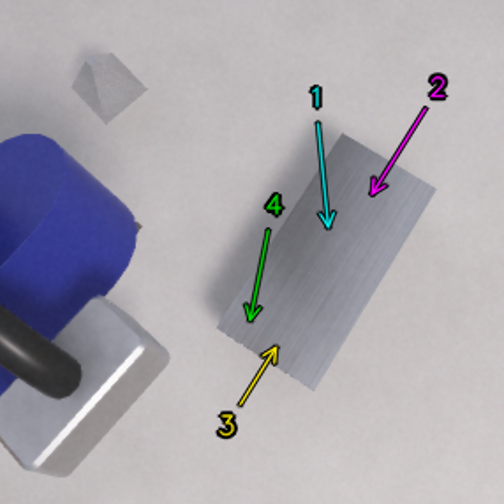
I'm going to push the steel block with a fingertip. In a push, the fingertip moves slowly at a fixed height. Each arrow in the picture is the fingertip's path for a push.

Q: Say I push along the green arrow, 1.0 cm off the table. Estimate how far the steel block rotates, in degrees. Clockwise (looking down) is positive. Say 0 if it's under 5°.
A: -10

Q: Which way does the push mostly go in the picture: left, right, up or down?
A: down

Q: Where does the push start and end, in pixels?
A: From (268, 229) to (250, 320)
